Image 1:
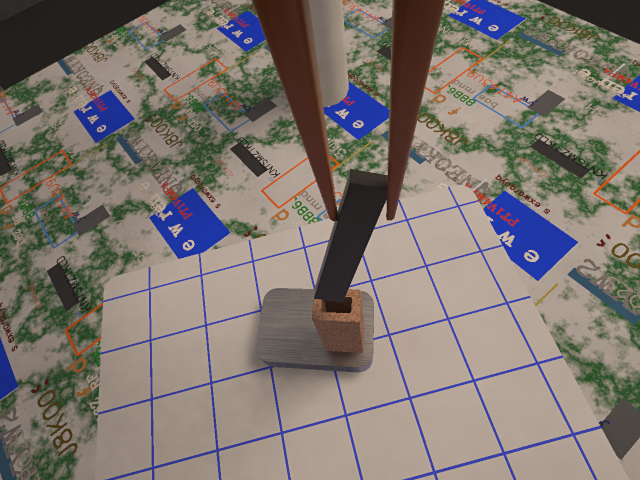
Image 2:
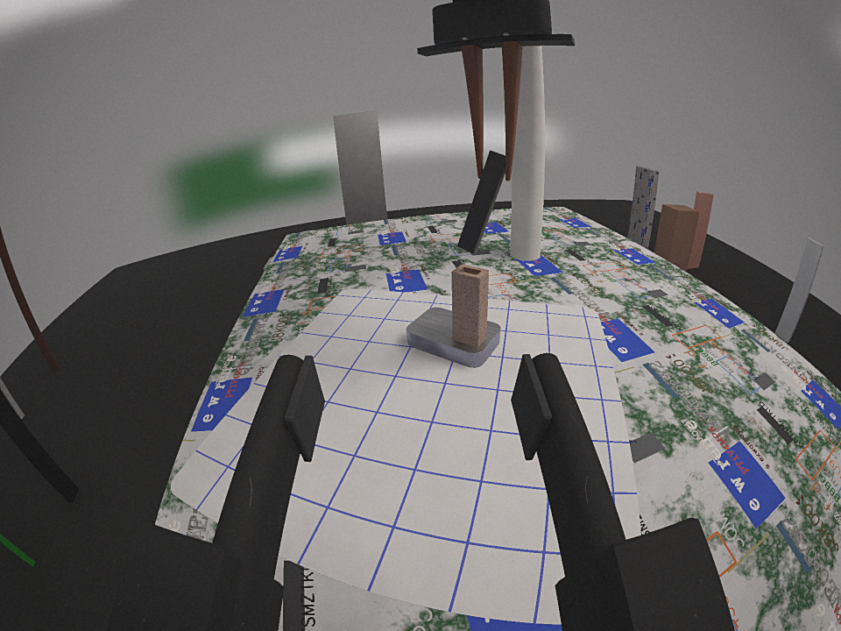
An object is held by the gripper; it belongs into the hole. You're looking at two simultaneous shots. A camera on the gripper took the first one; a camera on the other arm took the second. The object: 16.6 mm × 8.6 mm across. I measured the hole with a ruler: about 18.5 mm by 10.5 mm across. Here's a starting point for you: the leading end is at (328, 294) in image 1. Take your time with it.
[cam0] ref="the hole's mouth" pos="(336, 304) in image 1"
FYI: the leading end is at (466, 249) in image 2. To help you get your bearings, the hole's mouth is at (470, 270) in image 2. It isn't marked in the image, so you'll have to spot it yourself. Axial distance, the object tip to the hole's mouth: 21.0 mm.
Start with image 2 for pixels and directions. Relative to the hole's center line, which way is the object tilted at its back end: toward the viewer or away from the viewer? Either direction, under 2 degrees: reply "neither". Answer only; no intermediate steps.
away
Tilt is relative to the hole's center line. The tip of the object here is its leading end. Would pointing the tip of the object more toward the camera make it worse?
Yes
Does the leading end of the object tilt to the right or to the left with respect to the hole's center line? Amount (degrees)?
19 degrees left
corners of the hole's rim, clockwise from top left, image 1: (322, 295), (352, 296), (351, 313), (320, 312)
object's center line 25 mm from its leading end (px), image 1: (337, 269)
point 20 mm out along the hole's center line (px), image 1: (333, 292)
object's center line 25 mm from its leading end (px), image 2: (476, 223)
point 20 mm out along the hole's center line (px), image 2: (470, 250)
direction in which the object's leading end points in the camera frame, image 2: [-0.27, 0.83, 0.49]
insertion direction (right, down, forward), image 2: [0.06, 0.86, 0.51]
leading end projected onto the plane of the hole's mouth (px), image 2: (467, 271)
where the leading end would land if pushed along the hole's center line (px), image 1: (332, 307)
